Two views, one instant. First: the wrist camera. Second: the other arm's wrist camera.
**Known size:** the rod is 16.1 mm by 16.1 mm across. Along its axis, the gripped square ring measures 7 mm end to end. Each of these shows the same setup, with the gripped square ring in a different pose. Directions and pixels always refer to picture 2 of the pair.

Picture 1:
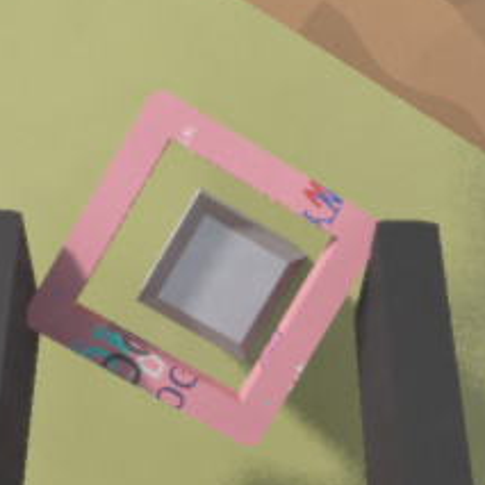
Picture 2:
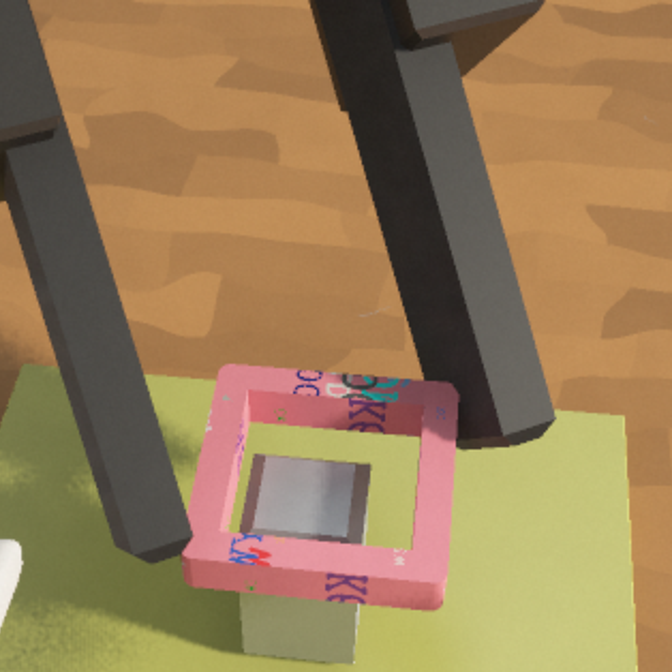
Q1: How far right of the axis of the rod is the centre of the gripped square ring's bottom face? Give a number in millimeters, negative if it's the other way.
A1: 2.6
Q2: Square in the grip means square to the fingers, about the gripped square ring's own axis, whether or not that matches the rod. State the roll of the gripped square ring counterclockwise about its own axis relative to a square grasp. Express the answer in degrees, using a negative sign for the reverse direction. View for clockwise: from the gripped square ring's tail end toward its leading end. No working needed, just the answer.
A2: -29
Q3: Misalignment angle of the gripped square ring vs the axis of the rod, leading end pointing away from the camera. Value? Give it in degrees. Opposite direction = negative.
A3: 1
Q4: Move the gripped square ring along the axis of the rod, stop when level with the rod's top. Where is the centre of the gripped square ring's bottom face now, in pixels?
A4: [325, 498]
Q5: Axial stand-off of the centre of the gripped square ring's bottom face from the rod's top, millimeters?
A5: 0.3 mm

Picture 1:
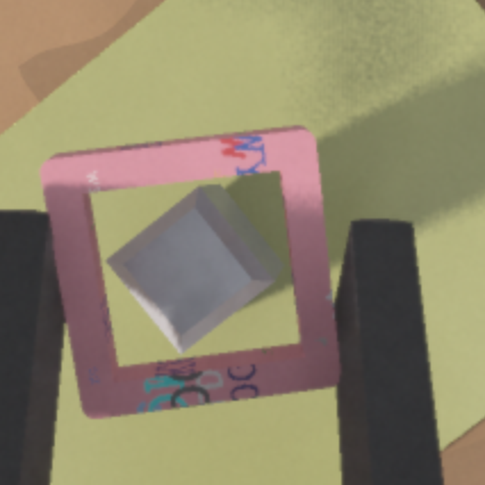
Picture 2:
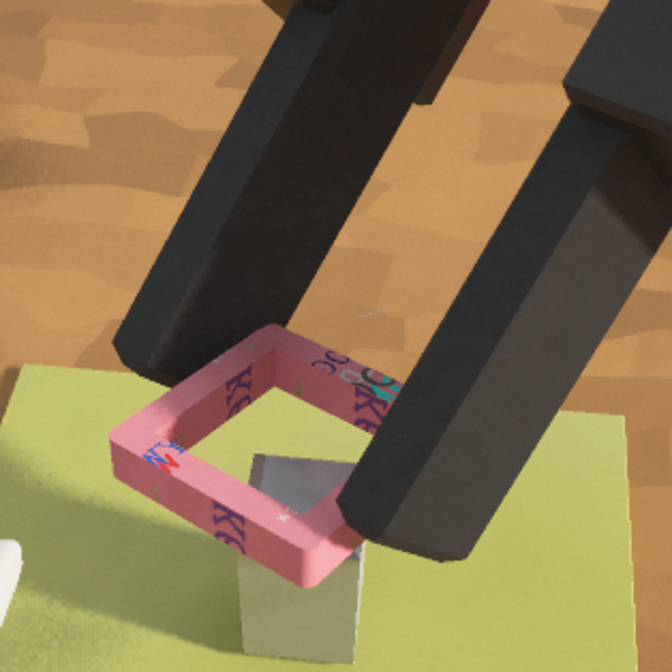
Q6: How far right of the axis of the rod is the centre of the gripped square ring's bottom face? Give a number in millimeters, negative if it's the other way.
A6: -2.3
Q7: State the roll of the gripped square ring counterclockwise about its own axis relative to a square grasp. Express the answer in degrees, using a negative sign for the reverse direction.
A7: 9
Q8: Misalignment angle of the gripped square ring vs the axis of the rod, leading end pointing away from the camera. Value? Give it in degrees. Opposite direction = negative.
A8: -10
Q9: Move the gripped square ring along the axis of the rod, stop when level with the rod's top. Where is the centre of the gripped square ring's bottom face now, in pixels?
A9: [287, 492]
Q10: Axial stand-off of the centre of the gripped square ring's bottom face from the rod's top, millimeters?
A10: 5.7 mm

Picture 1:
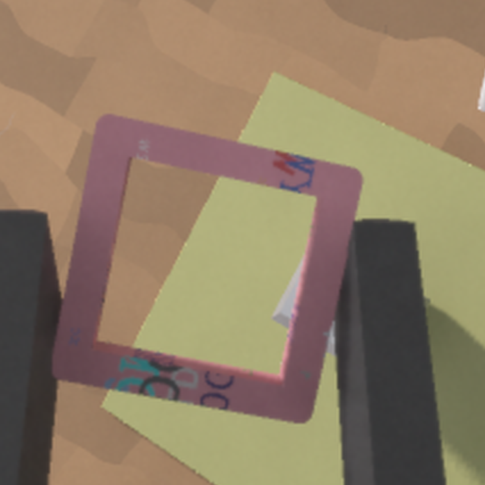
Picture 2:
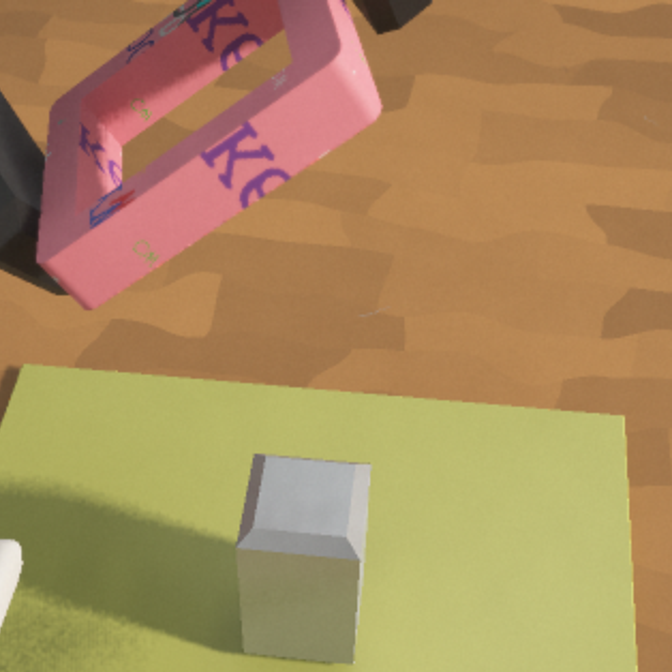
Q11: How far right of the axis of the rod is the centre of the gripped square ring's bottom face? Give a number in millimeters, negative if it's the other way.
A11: -8.5
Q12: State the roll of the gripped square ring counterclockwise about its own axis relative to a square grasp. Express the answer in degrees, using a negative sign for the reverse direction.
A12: -10
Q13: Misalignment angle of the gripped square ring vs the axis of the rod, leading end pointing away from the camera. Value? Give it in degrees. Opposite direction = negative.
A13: -6
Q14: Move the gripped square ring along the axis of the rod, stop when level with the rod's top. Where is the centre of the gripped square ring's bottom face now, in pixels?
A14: [240, 489]
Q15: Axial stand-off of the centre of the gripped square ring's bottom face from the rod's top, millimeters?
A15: 54.5 mm

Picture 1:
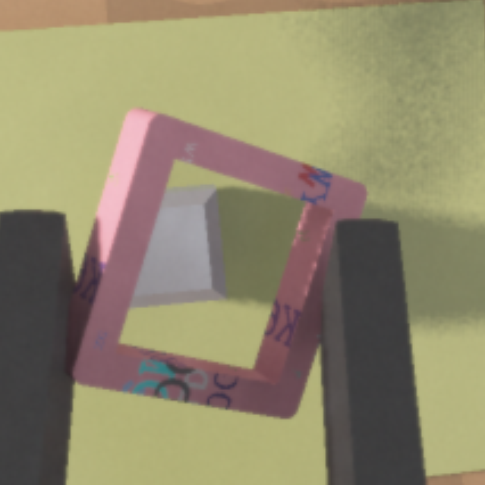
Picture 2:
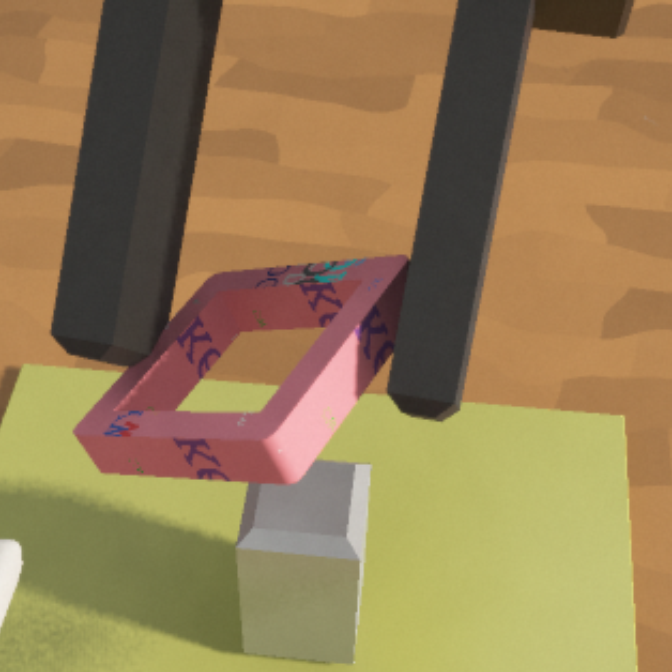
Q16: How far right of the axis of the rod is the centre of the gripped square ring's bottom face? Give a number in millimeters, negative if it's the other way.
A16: -5.2
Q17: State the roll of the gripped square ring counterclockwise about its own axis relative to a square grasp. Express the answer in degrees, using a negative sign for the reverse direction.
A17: -18
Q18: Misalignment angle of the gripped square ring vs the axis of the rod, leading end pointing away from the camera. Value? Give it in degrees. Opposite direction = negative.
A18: -15
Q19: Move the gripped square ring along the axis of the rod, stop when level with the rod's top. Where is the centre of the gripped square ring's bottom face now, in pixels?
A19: [265, 486]
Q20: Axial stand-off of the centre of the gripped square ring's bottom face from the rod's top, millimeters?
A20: 18.7 mm

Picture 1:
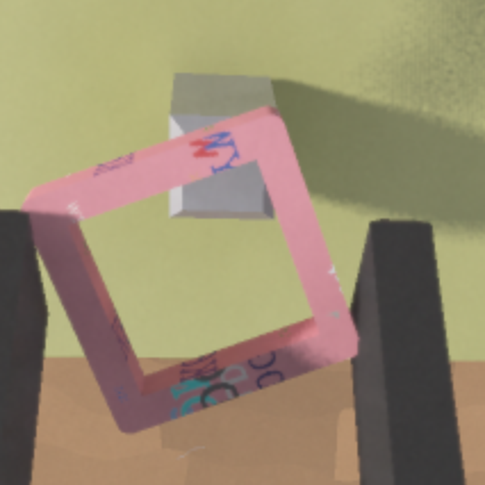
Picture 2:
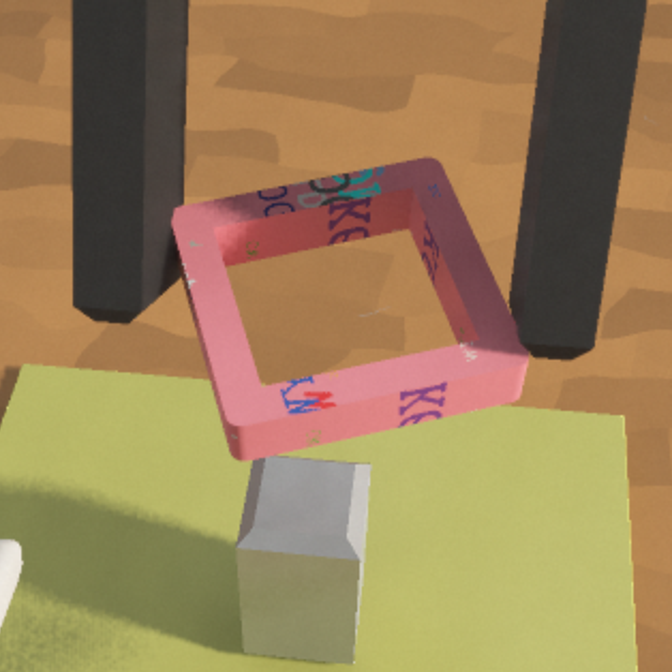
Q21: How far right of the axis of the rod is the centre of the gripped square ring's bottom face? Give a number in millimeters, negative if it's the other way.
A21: 3.9
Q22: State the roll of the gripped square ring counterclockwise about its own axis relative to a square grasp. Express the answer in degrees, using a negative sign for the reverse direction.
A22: 21
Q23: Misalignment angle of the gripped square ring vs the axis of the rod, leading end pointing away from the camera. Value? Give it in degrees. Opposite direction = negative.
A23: 5
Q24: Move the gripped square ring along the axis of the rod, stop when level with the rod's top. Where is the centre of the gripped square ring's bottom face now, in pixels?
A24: [335, 481]
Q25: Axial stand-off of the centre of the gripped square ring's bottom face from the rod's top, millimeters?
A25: 28.9 mm

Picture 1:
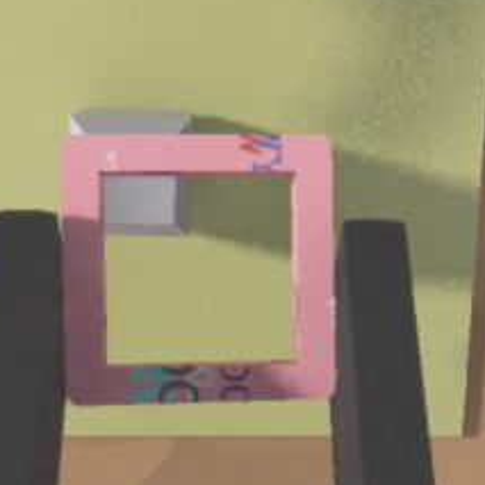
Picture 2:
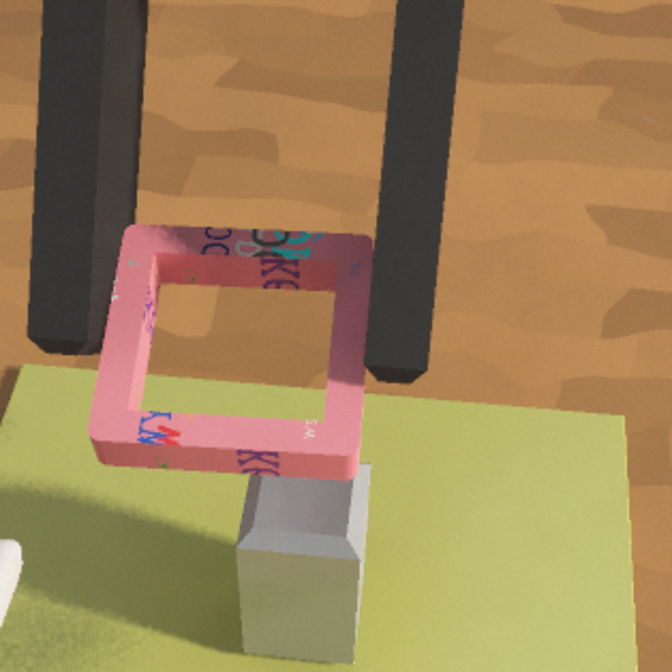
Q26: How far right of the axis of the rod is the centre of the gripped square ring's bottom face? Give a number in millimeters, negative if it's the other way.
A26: -8.0
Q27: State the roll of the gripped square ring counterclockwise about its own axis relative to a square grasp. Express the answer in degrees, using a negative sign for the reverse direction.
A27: 2
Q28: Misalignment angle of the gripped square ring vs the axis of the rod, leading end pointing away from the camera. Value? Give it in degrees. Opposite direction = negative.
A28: 11
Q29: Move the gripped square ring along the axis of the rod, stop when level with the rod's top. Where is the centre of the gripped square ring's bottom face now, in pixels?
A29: [243, 434]
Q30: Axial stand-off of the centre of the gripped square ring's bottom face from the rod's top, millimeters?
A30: 13.9 mm
